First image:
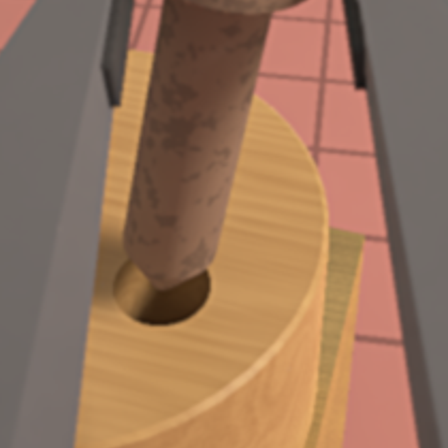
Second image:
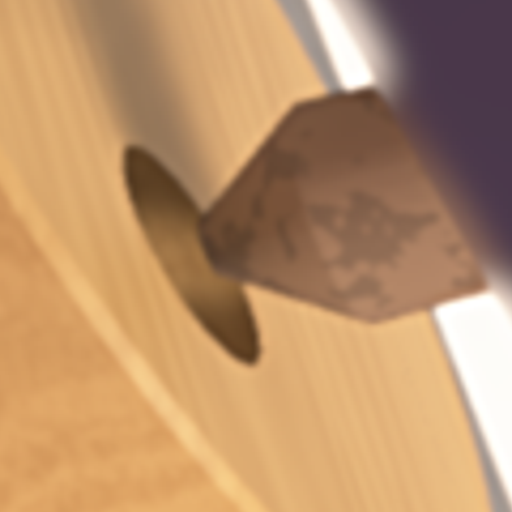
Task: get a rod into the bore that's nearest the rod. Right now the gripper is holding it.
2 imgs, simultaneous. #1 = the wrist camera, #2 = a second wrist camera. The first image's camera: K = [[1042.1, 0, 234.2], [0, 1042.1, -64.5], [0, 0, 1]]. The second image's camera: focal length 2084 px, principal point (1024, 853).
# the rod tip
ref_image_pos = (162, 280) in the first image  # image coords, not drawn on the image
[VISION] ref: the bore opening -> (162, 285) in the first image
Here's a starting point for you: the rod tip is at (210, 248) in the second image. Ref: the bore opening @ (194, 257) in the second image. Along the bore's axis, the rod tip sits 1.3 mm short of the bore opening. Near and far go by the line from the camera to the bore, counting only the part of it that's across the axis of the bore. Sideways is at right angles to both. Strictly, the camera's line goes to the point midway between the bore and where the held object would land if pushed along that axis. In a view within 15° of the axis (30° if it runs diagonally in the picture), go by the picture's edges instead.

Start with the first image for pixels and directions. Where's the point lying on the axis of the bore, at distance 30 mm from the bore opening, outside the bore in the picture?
(156, 145)

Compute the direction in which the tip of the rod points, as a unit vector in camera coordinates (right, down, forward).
[-0.17, 0.85, 0.49]

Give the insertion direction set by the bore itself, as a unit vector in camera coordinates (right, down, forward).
[-0.01, 0.85, 0.53]

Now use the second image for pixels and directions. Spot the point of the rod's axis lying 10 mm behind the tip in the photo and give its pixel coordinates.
(352, 210)

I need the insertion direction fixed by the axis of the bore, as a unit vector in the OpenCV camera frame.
[-0.91, 0.40, 0.06]

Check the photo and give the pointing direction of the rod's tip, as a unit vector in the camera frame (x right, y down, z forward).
[-0.97, 0.24, 0.03]

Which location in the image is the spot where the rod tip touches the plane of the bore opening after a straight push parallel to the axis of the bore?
(193, 256)

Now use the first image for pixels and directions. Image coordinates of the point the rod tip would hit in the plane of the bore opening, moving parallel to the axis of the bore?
(162, 286)

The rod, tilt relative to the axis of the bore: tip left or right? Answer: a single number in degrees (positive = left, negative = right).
+9.6

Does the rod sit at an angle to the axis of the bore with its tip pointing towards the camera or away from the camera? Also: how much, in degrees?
0.9 degrees towards
